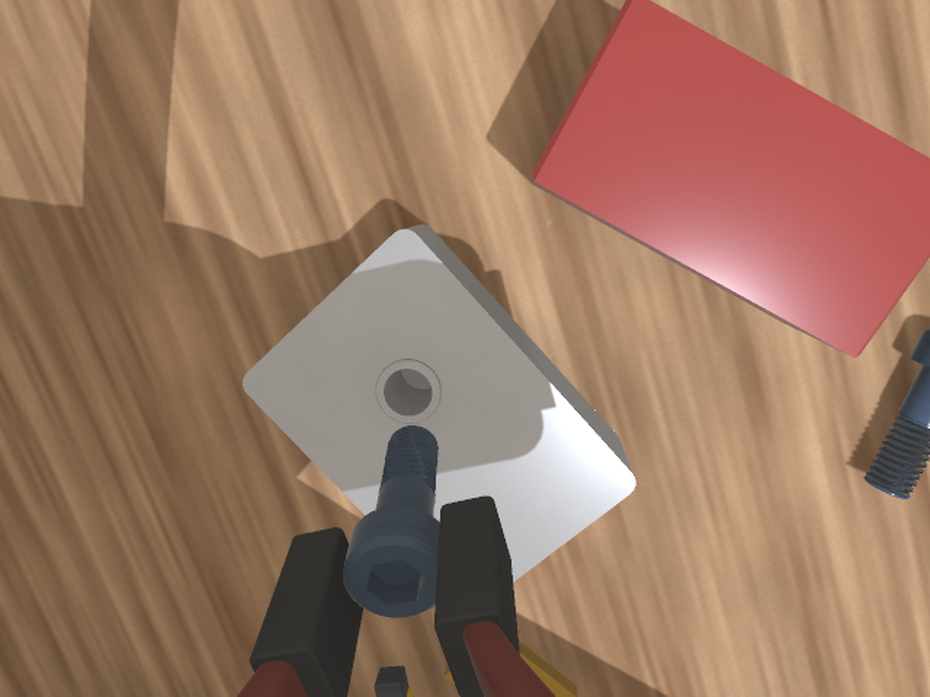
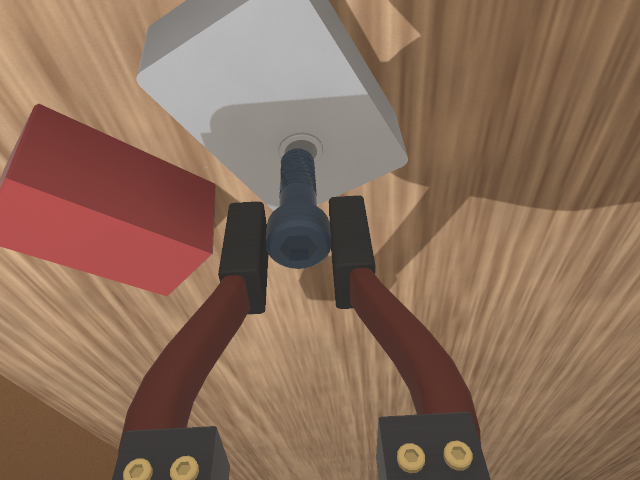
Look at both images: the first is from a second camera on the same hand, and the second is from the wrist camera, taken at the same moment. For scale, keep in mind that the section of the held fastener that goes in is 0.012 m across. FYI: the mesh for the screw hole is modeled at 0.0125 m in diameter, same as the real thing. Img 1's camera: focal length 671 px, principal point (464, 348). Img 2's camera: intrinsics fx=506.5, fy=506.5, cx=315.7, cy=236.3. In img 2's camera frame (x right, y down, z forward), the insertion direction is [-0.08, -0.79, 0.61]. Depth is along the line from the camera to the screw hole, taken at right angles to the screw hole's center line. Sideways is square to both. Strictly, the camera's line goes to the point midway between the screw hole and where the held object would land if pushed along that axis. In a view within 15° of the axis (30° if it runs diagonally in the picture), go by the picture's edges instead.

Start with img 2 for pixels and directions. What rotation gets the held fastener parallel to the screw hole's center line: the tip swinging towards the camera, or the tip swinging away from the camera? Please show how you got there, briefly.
If it were straight, the held fastener would be seen about 44° from end-on
It's seen about 33° from end-on
Its rear end leans 44 - 33 = 11° towards the camera, so its tip points away from the camera
Final answer: Towards
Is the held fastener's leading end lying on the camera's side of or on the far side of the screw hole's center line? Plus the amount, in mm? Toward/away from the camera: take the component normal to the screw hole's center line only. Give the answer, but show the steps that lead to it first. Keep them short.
Img 2: tip at (297, 162), screw hole at (300, 152)
Img 1: tip at (413, 446), screw hole at (407, 392)
Let g be the gap along the axis, d the offset away from img 2's camera, and s the offset to the right in img 2
s ≈ -1.5 mm
In img 2 it looks 3.3 mm out along the axis: 0.68 g + 0.73 d = 3.3
In img 1 it looks 10.1 mm out along the axis: 0.33 g - 0.67 d + 0.66 s = 10.1
Solving: g = 14.8 mm, d = -9.3 mm
Final answer: Camera's side, 9.3 mm
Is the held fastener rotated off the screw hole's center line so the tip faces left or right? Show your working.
Tip at (297, 162)
30 mm back along its center line: (298, 216)
If it were straight, that would be at (303, 229)
The difference has a component of 3.8 px left
At about 3.25 px/mm, that's 3.8 / 3.25 = 1.2 mm
Its rear end leans asin(1.2 / 30) = 2° that way, so its tip points right
Final answer: Right
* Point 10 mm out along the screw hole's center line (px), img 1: (400, 404)
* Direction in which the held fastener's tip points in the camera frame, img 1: [0.00, -0.40, 0.92]
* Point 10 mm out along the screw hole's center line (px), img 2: (302, 171)
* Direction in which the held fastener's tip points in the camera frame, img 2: [-0.03, -0.65, 0.76]
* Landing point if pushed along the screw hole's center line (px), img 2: (295, 134)
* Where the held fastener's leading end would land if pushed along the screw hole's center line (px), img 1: (422, 425)
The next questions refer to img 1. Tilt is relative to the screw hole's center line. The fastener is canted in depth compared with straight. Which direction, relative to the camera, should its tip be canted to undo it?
Away from the camera
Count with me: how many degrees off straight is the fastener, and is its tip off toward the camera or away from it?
7 degrees, toward the camera.
